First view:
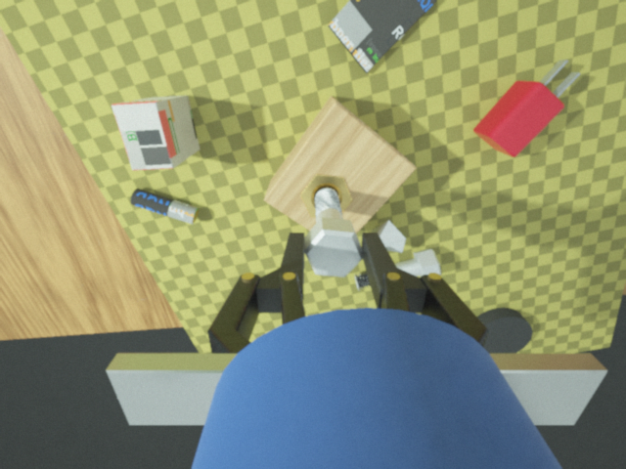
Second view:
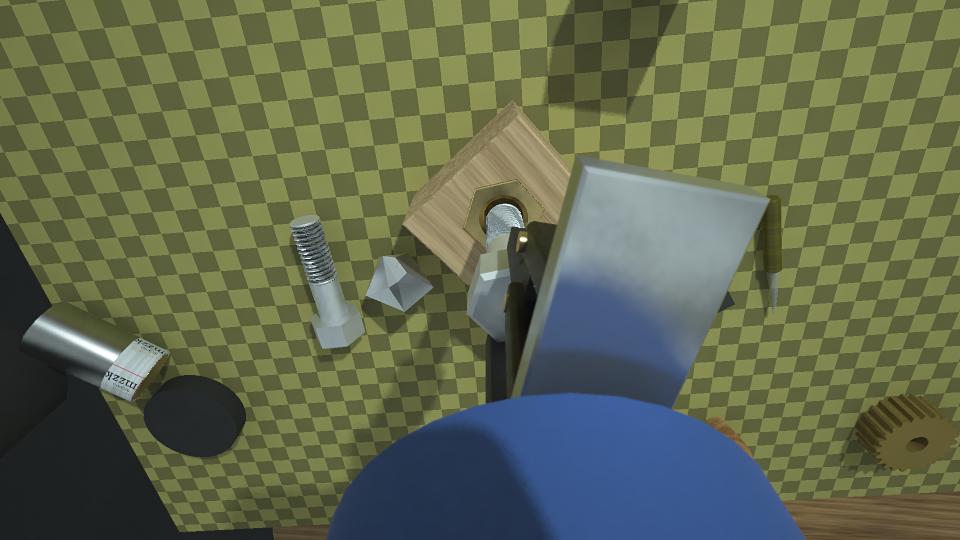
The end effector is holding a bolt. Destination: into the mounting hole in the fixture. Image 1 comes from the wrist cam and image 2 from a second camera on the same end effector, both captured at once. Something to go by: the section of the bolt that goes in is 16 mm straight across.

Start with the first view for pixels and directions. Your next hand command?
It's lined up and straight, so slide it straight in.

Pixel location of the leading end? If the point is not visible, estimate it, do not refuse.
[326, 198]

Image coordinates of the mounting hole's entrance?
[326, 198]

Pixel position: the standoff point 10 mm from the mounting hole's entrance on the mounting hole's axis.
[327, 203]

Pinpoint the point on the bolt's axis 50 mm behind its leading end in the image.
[331, 233]

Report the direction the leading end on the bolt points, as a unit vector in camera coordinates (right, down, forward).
[0.00, -0.46, 0.89]

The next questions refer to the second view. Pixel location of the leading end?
[504, 220]

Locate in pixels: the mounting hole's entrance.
[503, 218]

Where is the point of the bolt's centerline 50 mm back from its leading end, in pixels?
[509, 273]

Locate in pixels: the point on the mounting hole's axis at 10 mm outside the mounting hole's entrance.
[504, 227]

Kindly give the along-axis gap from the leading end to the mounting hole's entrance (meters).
0.0017 m

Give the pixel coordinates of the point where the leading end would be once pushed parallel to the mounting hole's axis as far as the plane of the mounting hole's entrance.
[504, 218]

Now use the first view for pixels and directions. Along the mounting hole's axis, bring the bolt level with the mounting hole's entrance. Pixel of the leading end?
[326, 197]
